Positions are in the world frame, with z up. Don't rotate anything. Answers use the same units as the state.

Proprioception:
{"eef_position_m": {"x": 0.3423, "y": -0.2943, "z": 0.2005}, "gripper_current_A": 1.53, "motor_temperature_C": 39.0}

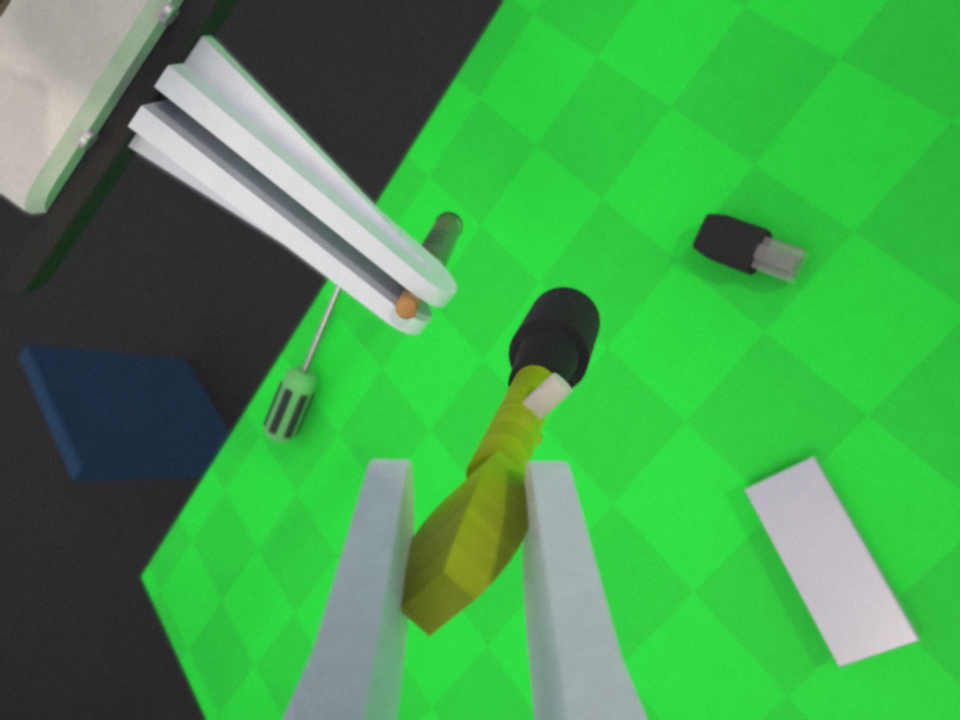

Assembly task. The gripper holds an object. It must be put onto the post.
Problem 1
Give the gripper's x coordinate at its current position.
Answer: 0.3423 m
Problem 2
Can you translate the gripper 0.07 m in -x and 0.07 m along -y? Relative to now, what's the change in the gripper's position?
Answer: {"x": -0.0700, "y": -0.0700, "z": 0.0000}
